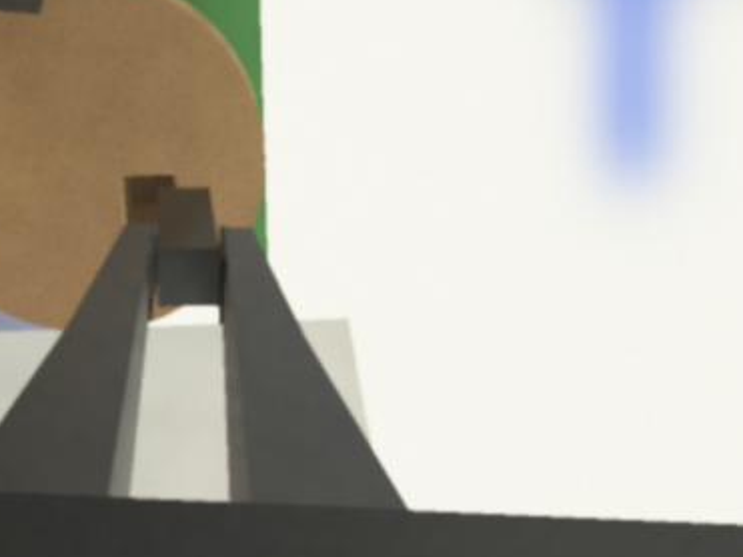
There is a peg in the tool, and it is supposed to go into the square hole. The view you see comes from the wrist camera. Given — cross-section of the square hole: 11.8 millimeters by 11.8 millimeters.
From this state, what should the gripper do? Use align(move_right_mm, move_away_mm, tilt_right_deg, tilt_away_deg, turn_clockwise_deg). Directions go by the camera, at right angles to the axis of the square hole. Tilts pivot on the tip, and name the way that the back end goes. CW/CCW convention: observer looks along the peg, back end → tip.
align(-7.6, 5.3, -2, 2, -3)
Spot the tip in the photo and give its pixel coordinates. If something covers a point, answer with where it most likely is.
(184, 211)
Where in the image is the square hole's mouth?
(149, 200)
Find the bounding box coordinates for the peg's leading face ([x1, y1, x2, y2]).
[158, 186, 209, 235]
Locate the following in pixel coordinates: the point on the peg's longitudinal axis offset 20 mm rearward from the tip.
(185, 242)
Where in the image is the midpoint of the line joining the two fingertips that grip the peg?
(187, 255)
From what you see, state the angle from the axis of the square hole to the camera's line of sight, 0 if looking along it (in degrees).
18
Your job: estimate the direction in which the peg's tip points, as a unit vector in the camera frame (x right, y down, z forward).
[0.01, -0.30, 0.95]
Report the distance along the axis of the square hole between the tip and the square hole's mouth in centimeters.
2.1 cm
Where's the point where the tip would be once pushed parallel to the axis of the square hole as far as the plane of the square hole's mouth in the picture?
(185, 182)
